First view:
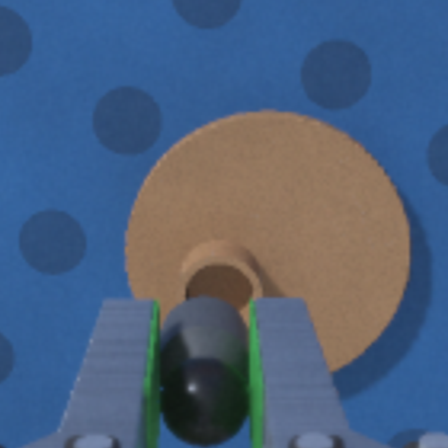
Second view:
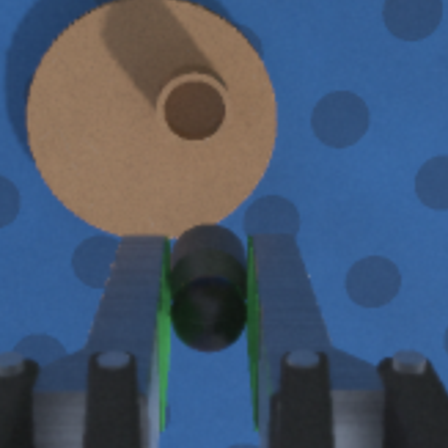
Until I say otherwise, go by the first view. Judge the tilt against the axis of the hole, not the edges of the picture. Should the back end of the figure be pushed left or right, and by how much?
Left, 2°
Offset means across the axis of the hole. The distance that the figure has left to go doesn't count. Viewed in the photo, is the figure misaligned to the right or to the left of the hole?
Left
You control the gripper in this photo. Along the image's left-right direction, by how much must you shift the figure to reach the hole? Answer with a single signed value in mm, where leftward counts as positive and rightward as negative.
-2 mm
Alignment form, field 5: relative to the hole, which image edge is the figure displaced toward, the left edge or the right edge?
Left edge
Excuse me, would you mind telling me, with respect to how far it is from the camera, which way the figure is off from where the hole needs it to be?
Too near the camera
